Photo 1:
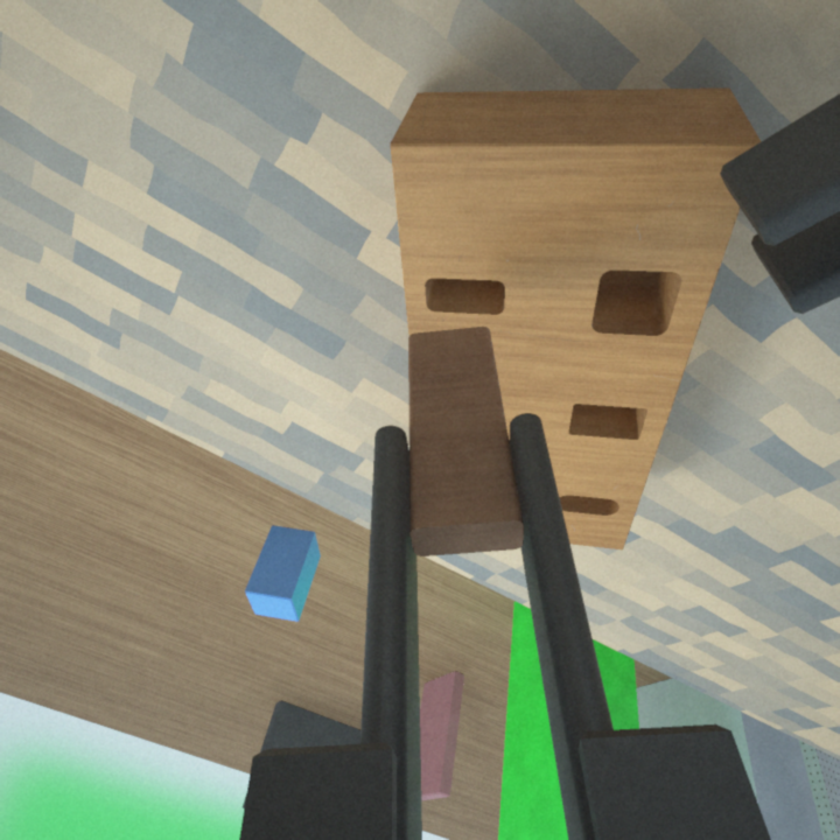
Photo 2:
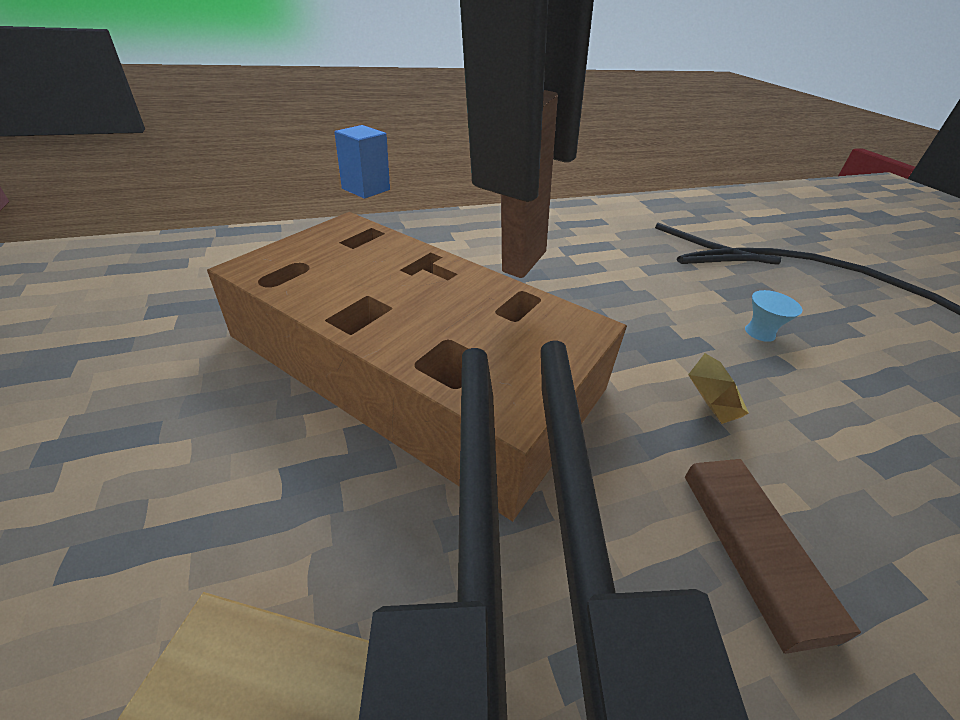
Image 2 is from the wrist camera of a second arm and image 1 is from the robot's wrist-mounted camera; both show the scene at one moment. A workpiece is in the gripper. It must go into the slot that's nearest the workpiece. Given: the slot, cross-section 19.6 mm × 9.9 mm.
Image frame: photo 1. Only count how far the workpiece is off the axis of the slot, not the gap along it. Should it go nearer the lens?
Yes
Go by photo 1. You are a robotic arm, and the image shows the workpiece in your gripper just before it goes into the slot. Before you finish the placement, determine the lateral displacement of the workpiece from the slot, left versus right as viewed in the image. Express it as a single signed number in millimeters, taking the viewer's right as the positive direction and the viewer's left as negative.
-1 mm
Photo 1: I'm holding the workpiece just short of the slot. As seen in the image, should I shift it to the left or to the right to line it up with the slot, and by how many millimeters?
To the right, 1 mm
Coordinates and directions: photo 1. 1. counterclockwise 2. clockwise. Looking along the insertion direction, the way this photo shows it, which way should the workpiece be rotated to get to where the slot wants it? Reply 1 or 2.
2
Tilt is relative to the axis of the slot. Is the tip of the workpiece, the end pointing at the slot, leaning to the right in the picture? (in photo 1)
No
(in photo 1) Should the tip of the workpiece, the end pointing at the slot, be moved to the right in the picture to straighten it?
Yes
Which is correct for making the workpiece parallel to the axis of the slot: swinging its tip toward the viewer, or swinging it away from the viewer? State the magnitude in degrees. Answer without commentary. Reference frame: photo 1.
Toward, 2 degrees
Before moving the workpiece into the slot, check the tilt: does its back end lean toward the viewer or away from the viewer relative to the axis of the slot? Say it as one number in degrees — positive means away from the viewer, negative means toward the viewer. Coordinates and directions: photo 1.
-2
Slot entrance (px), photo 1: (464, 296)
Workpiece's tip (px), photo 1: (449, 344)
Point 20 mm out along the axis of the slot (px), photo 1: (453, 347)
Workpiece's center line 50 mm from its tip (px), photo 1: (466, 532)
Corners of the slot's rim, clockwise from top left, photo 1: (424, 277), (505, 280), (504, 315), (426, 311)
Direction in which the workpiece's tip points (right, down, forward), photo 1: [-0.02, -0.71, 0.70]
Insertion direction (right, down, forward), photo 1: [0.17, -0.71, 0.68]
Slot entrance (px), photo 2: (518, 305)
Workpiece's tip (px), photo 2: (524, 259)
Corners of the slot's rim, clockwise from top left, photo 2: (492, 312), (520, 289), (543, 299), (516, 323)
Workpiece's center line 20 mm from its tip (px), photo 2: (526, 208)
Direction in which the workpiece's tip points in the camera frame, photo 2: [0.04, 0.66, 0.75]
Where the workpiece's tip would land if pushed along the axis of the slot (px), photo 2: (518, 303)
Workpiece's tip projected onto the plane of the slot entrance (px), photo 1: (460, 299)
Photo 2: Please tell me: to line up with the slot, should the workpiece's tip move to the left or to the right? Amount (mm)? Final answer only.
0 mm
